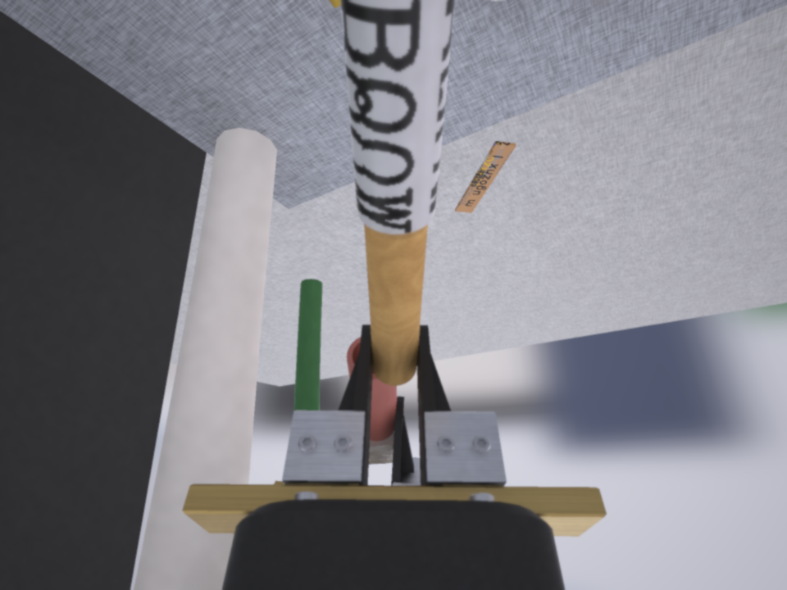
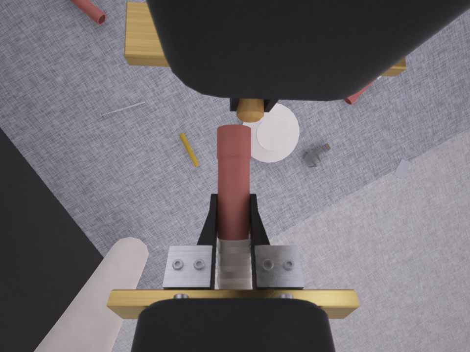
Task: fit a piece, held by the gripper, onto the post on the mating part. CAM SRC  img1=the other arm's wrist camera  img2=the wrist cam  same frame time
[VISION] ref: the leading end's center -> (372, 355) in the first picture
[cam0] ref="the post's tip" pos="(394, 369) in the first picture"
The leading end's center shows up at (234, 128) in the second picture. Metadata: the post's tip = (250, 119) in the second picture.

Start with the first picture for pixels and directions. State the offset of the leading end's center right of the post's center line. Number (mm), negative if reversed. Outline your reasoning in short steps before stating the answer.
Leading end at (372, 355), post at (394, 369)
Gap along the axis ≈ 2.6 mm
Pushed straight on, it lands at (372, 350)
Its miss has a component of 21.6 px left
Scale that way ≈ 3.14 px/mm
Offset = 21.6 / 3.14 = 6.9 mm
So: -6.9

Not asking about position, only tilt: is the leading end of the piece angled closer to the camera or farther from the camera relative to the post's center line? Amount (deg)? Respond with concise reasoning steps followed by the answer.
Leading end at (372, 355)
50 mm back along its center line: (376, 418)
If it were straight, that would be at (377, 420)
The difference has a component of 2.9 px farther from the camera
At about 2.27 px/mm, that's 2.9 / 2.27 = 1.3 mm
Its tail end leans asin(1.3 / 50) = 1° that way, so its leading end points closer to the camera
So: closer, 1°

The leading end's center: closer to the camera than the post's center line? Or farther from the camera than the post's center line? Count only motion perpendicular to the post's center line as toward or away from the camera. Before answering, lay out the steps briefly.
The first picture: leading end at (372, 355), post at (394, 369)
The second picture: leading end at (234, 128), post at (250, 119)
Let g be the gap along the axis, d the offset away from the first picture's camera, and s the offset to the right in the first picture
s ≈ -6.9 mm
In the first picture it looks -4.7 mm out along the axis: 0.51 g - 0.86 d - 0.04 s = -4.7
In the second picture it looks 4.3 mm out along the axis: 0.96 g + 0.29 d + 0.06 s = 4.3
Solving: g = 2.7 mm, d = 7.4 mm
So: farther
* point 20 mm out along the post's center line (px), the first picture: (394, 399)
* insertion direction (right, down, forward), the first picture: [0.00, -0.65, -0.76]
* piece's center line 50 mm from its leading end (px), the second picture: (233, 227)
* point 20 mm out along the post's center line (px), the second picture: (250, 160)
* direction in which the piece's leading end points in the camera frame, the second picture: [0.01, -1.00, 0.06]
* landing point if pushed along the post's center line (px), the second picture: (234, 123)
